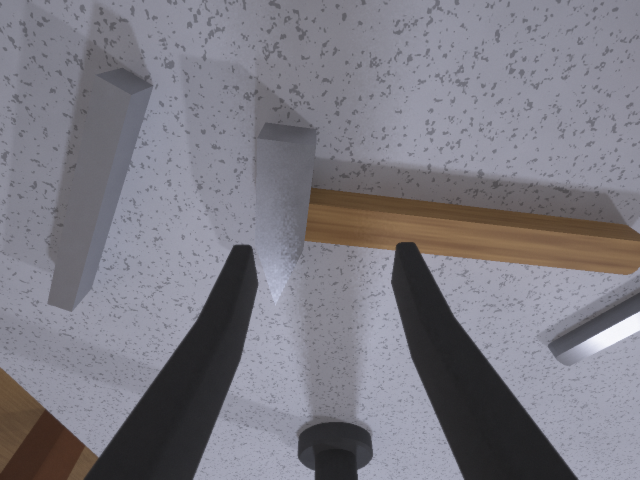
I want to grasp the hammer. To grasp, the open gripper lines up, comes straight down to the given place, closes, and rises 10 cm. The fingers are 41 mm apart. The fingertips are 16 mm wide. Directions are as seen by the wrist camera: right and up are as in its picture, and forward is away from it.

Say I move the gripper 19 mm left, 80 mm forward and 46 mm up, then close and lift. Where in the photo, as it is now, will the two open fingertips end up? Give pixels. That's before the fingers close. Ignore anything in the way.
(249, 170) and (324, 168)

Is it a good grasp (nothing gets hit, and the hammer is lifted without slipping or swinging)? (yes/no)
no

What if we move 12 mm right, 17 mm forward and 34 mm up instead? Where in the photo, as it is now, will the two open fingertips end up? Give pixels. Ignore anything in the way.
(299, 164) and (416, 162)

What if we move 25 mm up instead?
(254, 182) and (391, 180)

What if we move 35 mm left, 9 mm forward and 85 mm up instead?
(152, 4) and (278, 2)

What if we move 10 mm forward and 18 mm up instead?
(261, 209) and (386, 207)
